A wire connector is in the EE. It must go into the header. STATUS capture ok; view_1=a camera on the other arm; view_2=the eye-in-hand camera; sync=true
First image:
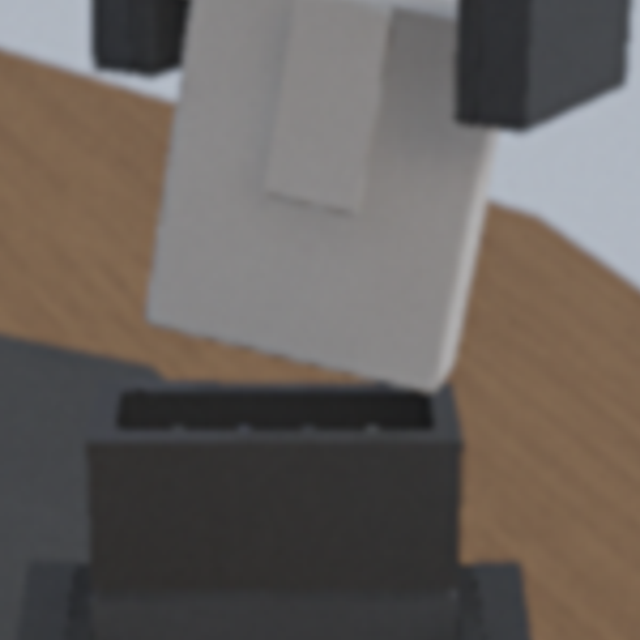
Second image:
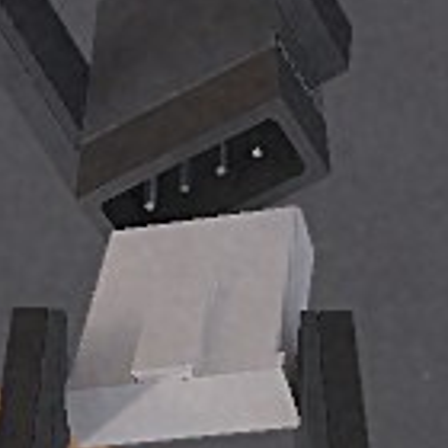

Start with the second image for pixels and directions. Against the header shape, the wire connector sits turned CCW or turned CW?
CW

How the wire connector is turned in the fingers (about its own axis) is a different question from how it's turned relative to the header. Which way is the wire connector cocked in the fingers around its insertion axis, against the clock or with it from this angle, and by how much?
Against the clock, 17°

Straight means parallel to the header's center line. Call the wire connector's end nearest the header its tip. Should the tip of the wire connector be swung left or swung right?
It should be swung left.

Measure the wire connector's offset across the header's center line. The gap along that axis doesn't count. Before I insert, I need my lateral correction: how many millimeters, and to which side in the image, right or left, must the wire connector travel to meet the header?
1 mm, left

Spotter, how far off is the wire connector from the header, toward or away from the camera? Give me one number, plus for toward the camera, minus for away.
-5 mm

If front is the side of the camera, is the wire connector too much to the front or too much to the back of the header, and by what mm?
Too much to the back, 5 mm.

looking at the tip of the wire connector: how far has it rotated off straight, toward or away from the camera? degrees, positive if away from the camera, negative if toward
-5°
